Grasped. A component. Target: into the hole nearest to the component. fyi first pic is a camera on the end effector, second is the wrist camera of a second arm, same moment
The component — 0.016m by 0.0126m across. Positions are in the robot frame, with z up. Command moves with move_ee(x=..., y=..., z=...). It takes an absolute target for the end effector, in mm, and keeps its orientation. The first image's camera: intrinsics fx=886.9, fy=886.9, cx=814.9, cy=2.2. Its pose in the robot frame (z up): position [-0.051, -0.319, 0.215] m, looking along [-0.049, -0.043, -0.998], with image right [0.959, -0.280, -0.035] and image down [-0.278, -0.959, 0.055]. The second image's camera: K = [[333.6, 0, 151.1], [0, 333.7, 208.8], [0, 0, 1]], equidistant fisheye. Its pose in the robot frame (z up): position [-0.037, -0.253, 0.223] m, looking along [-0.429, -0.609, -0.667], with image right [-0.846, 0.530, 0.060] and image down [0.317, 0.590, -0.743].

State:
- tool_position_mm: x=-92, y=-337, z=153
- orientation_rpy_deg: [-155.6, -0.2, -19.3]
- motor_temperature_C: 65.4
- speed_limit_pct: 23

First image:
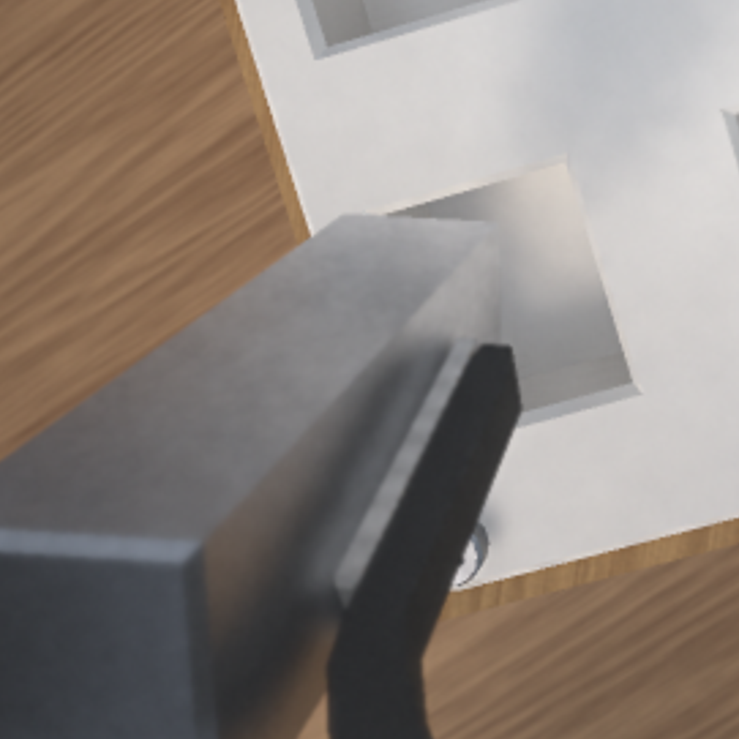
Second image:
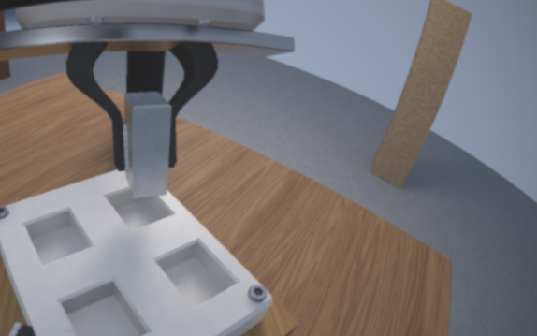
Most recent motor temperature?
65.4 C

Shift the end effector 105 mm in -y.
move_ee(x=-92, y=-442, z=153)
